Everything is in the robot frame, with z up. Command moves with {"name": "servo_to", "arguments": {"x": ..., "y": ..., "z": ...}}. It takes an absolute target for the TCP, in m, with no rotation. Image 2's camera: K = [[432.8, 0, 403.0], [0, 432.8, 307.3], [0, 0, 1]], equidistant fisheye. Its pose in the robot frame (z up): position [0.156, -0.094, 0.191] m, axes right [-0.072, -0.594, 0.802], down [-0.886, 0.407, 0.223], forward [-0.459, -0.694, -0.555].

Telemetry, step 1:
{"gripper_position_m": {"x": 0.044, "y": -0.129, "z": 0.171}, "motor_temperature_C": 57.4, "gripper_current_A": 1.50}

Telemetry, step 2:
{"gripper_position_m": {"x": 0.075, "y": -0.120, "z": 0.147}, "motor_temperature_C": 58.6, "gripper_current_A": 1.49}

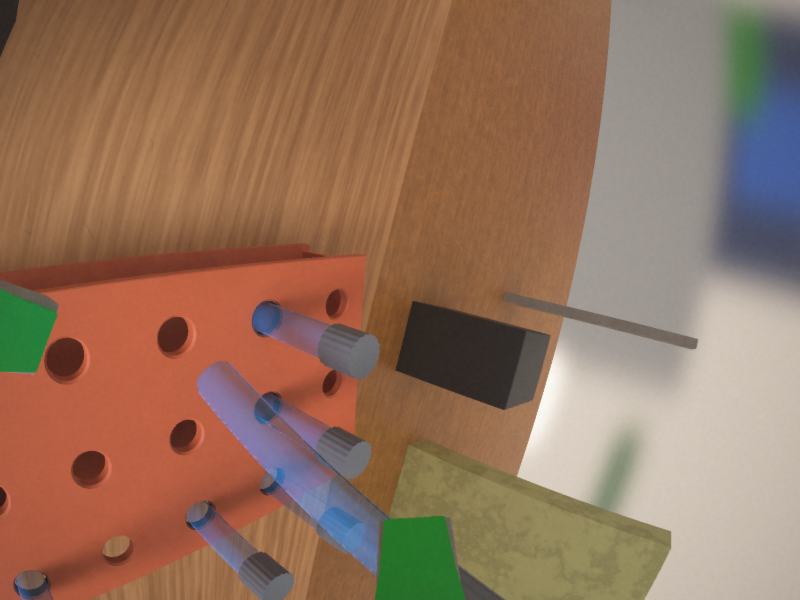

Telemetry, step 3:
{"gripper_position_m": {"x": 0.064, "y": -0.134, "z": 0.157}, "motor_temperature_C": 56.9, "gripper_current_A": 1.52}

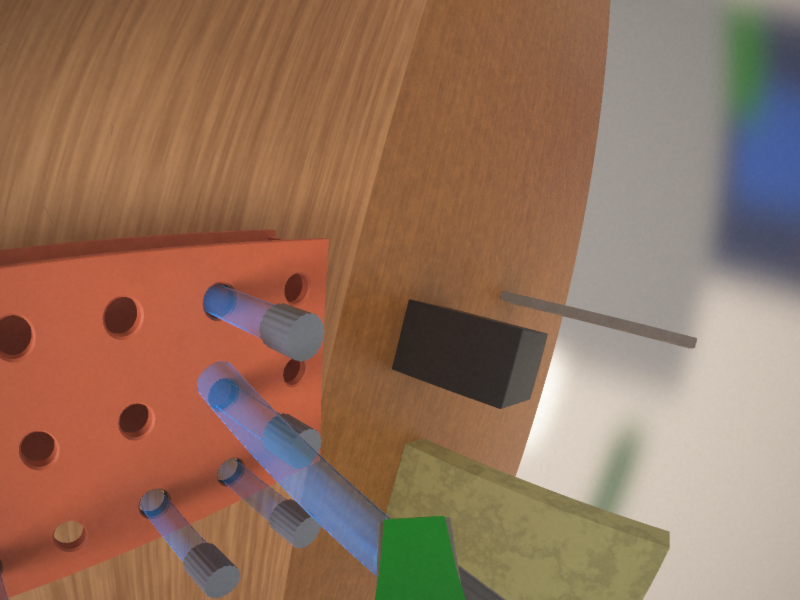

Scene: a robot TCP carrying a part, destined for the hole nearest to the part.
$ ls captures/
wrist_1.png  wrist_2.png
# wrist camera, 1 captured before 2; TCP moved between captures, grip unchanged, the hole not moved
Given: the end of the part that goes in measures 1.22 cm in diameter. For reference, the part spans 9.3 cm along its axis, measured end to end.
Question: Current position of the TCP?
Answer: {"x": 0.064, "y": -0.134, "z": 0.157}
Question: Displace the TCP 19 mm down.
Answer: {"name": "servo_to", "arguments": {"x": 0.064, "y": -0.134, "z": 0.138}}
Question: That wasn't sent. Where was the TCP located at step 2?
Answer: {"x": 0.075, "y": -0.120, "z": 0.147}
